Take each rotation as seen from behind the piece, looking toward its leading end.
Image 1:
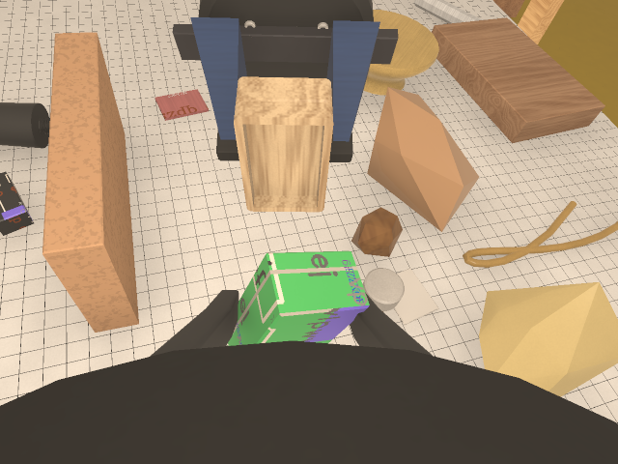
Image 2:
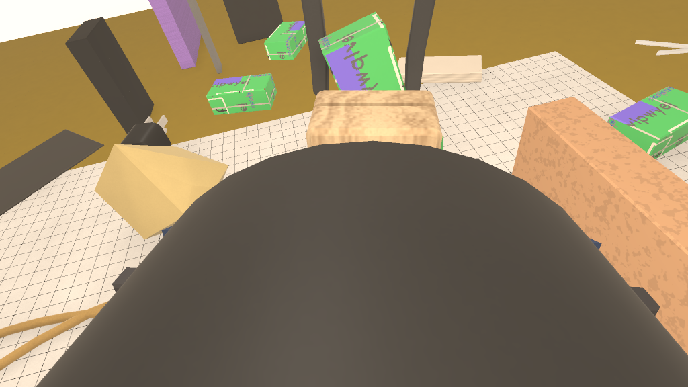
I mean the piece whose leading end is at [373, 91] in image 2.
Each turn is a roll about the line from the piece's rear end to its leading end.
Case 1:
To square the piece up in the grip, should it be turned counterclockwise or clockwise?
Counterclockwise
